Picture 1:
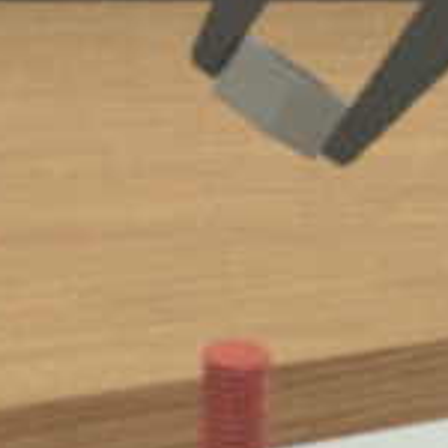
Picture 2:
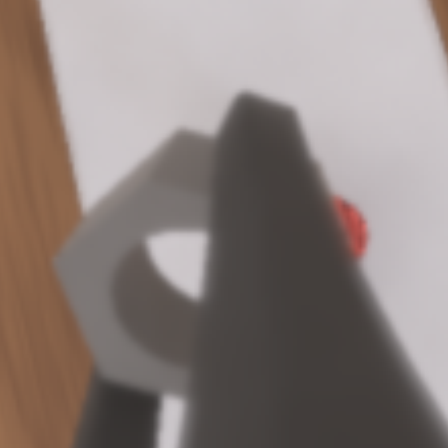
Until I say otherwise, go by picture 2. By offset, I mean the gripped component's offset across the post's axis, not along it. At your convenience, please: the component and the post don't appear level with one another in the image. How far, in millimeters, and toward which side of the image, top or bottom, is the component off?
Toward the bottom, 1.7 mm

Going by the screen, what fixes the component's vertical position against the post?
Bring it higher

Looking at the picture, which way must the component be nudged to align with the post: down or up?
Up

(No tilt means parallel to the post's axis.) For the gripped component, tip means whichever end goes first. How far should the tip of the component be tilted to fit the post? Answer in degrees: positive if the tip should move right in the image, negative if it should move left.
-4°

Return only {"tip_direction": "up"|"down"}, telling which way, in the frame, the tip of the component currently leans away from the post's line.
{"tip_direction": "up"}
